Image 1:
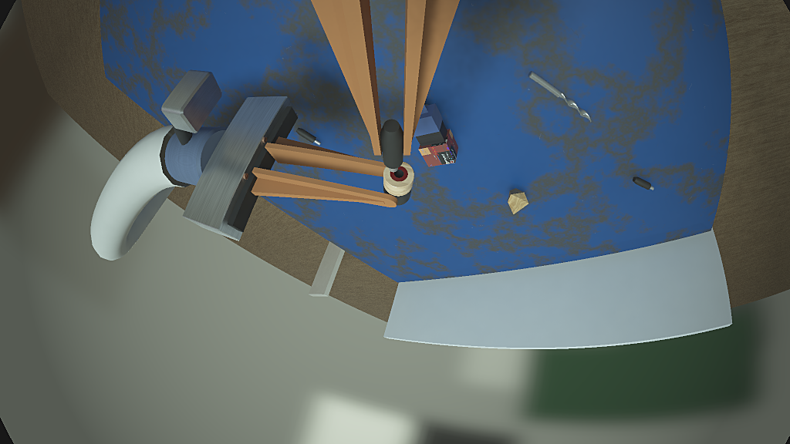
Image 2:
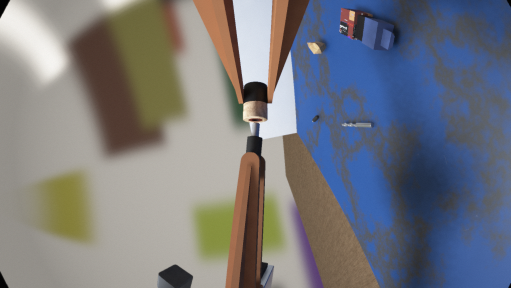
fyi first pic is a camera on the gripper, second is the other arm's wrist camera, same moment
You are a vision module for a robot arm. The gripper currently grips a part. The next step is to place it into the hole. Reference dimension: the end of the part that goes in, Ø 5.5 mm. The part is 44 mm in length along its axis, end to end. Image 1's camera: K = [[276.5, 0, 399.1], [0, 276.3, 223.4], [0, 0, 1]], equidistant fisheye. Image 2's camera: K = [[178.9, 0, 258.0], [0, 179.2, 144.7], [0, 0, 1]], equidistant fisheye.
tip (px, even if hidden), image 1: (393, 168)
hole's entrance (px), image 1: (398, 173)
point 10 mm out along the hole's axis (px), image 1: (399, 165)
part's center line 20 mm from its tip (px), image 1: (392, 152)
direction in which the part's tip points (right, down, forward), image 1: [0.00, 0.25, 0.97]
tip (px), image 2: (256, 122)
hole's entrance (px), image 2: (255, 120)
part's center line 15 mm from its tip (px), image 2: (254, 143)
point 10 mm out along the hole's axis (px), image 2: (255, 133)
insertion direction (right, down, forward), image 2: [0.00, -0.99, 0.11]
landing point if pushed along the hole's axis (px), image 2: (256, 118)
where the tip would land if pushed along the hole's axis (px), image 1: (393, 171)
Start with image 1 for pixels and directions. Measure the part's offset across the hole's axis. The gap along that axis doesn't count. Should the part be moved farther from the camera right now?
No
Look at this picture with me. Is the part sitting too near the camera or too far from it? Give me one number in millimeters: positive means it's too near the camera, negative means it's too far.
-1.5 mm
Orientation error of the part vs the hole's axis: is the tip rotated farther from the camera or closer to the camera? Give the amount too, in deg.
4° farther
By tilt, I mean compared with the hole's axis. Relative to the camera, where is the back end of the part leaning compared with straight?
Toward the camera
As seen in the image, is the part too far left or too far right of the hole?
Too far left
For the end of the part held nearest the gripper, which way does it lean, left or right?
left
